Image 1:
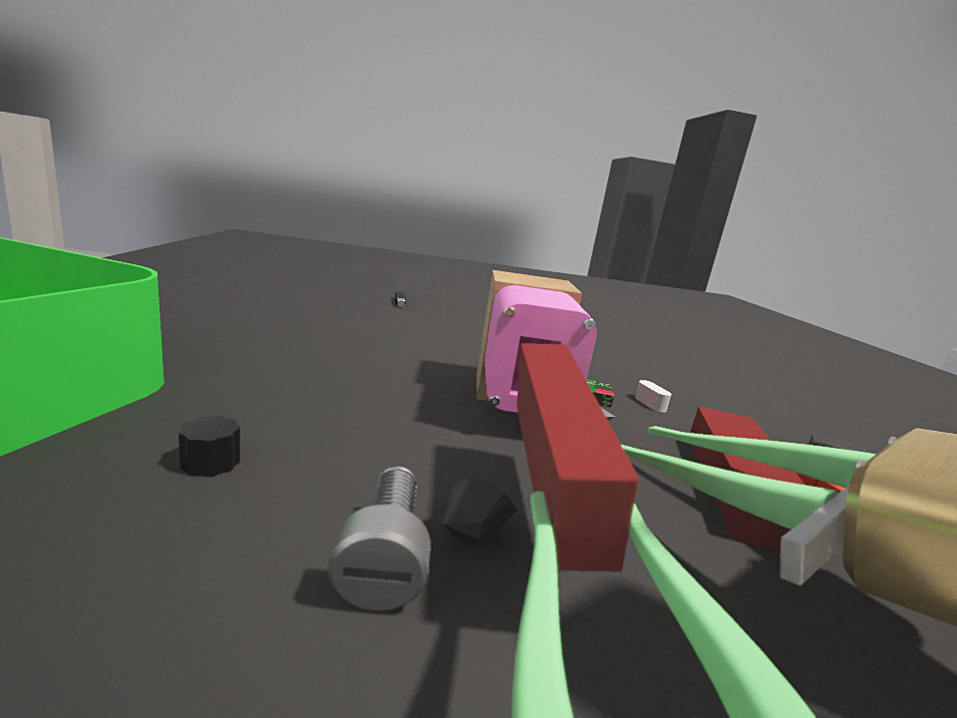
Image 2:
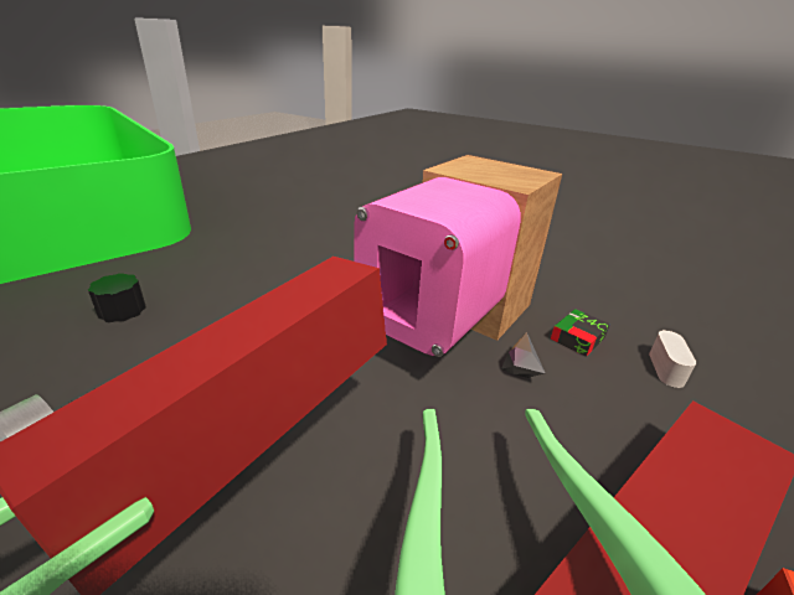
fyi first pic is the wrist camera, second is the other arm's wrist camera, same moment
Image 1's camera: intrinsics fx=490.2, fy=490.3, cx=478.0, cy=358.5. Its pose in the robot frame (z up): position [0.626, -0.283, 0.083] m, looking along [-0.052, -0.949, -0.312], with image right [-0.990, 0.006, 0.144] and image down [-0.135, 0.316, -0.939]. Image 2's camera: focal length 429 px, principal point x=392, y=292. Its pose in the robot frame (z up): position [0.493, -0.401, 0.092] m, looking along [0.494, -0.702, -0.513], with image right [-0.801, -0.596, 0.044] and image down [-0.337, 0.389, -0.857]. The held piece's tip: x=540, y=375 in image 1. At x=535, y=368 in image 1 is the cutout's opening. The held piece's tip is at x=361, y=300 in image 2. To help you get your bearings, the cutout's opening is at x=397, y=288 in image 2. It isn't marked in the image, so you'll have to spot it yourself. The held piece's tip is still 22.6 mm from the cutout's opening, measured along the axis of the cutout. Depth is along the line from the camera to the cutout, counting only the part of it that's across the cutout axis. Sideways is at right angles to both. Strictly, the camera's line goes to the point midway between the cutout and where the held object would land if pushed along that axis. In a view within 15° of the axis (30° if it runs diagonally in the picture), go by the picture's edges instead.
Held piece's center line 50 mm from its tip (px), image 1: x=557, y=425
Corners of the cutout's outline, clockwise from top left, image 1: x=520, y=335, x=561, y=341, x=549, y=399, x=509, y=394
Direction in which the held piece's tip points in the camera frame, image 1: [-0.02, -0.36, 0.93]
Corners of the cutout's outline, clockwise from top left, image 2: x=377, y=244, x=422, y=260, x=415, y=329, x=375, y=311
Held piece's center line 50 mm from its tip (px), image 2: x=257, y=373
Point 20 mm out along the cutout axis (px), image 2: x=367, y=307
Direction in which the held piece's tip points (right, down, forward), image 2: [0.58, -0.44, 0.68]
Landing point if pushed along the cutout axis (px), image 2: x=396, y=278
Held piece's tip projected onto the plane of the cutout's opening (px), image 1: x=535, y=360
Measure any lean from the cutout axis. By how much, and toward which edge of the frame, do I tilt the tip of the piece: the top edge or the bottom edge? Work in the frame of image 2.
3° toward the bottom edge
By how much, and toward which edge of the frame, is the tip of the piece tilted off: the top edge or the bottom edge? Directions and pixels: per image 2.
3° toward the top edge
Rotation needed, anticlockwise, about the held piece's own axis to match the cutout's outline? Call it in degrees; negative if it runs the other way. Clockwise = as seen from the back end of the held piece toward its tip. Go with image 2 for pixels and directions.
-6
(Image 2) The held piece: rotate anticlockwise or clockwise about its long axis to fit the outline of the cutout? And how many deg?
Clockwise, 6 degrees
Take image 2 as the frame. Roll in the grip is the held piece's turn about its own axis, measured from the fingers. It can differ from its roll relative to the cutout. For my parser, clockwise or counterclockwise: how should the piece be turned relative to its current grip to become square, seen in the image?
counterclockwise
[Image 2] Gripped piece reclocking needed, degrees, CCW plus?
+2°
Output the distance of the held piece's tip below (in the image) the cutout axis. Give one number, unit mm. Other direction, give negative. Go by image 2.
-4
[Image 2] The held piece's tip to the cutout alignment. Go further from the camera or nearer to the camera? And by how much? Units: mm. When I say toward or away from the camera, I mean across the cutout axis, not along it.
Further, 3 mm
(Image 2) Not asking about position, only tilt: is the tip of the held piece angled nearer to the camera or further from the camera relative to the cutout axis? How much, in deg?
Nearer, 1 degree
